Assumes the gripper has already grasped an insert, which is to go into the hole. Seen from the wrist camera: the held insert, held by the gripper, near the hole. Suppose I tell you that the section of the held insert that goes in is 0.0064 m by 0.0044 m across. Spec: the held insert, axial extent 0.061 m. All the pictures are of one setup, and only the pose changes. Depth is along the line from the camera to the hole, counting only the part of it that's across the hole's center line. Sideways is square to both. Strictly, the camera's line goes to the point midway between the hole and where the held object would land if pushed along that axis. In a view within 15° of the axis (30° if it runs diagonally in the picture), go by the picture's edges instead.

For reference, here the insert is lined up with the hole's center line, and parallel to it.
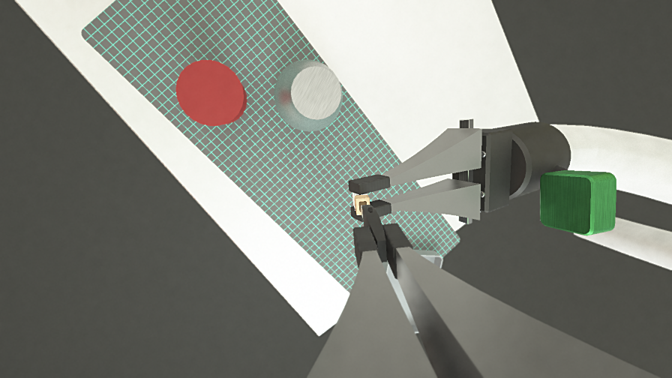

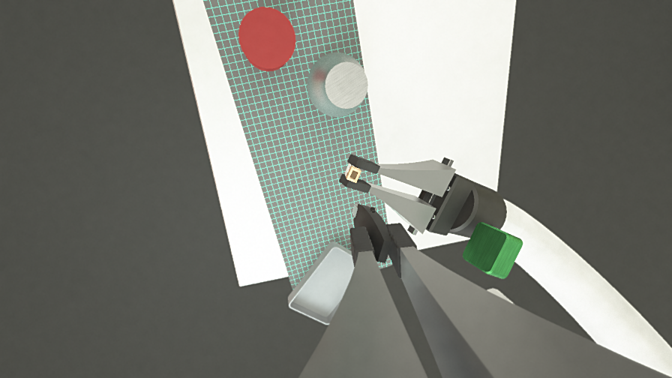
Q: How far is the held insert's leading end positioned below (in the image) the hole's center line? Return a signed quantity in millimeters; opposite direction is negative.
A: 7.8

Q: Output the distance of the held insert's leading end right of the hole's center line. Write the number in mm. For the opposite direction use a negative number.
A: -5.0

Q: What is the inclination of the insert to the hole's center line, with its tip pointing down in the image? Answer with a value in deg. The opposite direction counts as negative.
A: -1

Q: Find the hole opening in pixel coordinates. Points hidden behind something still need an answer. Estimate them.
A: (353, 175)

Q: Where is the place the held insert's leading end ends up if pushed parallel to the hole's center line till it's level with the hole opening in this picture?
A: (347, 184)

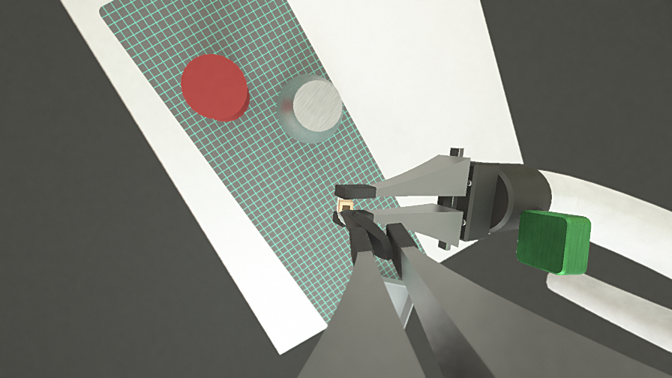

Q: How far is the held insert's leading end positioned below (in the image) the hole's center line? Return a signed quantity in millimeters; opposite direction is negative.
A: 1.3

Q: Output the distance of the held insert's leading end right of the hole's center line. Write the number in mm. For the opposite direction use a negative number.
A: -3.2

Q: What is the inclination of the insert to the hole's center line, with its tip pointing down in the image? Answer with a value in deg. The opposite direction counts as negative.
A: 0

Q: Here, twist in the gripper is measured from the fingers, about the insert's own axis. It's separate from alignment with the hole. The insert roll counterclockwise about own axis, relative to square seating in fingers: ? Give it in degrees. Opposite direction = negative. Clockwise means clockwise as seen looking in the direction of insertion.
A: 17

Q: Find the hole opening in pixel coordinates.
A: (345, 210)

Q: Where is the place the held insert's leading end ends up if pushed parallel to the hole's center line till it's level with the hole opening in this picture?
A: (341, 212)

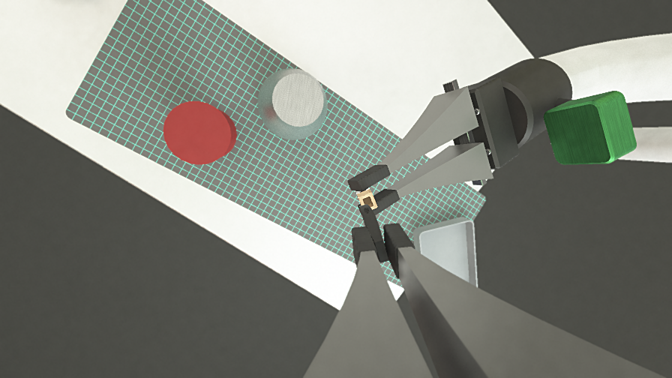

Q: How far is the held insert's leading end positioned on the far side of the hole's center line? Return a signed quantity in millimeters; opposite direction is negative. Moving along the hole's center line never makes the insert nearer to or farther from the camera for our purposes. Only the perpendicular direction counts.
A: 2.2

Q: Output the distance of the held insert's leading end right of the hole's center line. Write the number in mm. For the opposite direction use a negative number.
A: -4.2

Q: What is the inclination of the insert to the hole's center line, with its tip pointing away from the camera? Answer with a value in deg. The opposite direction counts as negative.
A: 1

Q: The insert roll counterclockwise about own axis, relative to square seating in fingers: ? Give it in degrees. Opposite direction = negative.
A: 11

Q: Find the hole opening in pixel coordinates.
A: (368, 202)

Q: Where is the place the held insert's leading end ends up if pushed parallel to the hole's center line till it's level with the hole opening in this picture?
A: (363, 208)

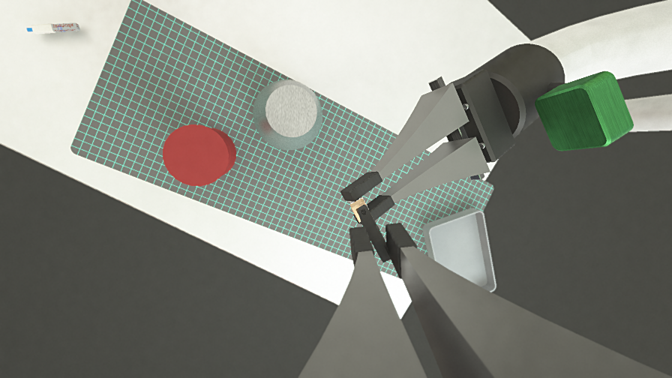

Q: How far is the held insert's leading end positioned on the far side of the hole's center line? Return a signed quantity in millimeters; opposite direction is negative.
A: -1.3

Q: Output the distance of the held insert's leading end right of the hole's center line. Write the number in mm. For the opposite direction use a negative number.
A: 2.1

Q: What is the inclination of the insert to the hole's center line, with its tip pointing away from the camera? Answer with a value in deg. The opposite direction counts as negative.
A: 0

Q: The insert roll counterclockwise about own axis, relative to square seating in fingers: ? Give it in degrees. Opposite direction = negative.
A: 23

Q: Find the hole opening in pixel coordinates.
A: (361, 212)

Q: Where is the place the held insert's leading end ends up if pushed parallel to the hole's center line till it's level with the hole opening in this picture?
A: (364, 209)

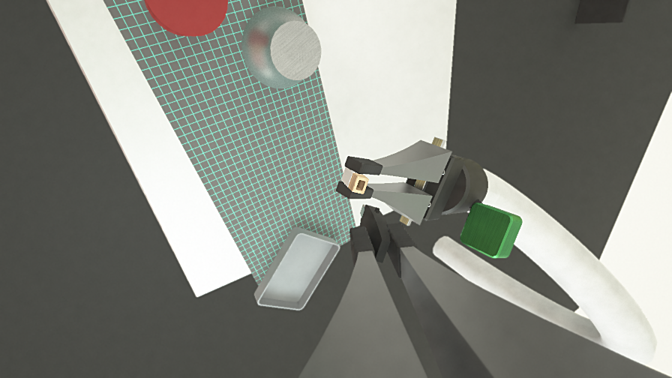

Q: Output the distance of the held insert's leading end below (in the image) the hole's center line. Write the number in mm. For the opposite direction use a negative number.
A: 9.4

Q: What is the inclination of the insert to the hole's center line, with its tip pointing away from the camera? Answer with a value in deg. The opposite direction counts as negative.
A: 16

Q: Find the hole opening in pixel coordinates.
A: (360, 185)

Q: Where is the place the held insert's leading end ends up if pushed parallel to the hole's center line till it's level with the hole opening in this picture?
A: (355, 199)
